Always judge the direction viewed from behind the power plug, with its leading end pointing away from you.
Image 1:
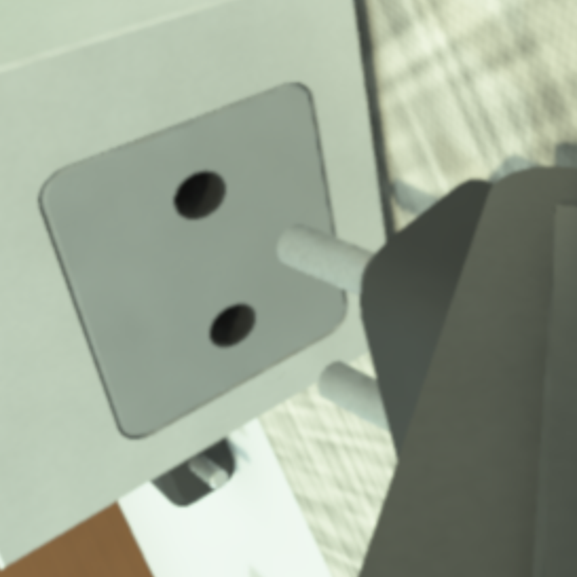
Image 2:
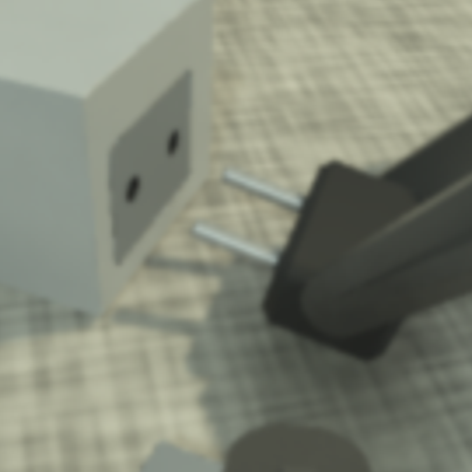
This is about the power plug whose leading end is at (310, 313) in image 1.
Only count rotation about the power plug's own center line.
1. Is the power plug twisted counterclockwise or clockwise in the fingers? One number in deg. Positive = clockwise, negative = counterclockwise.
-12

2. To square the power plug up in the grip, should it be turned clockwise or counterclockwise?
clockwise
